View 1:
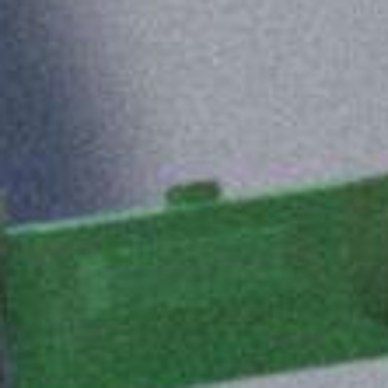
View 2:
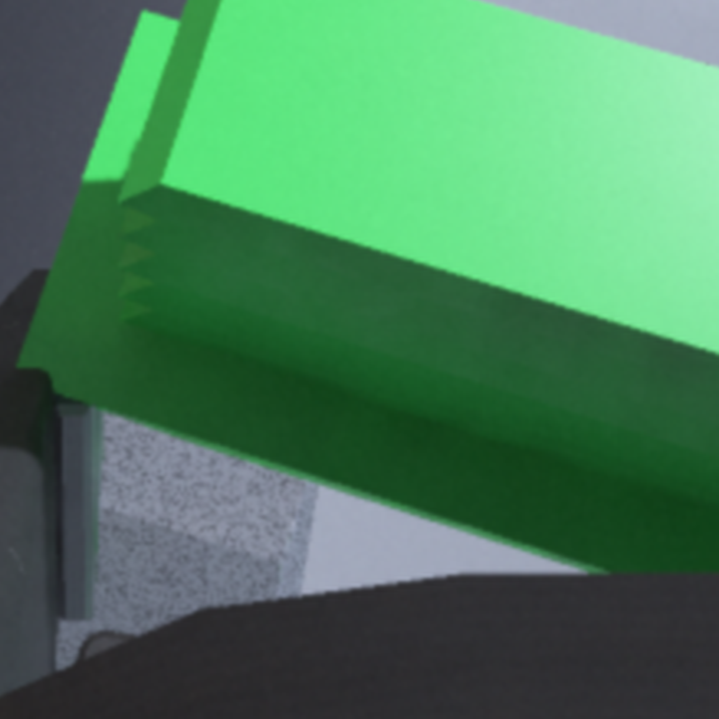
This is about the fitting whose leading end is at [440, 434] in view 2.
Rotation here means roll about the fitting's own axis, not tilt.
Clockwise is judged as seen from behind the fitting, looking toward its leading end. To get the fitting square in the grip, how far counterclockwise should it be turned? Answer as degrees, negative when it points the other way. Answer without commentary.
18
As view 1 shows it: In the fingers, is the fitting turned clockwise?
No
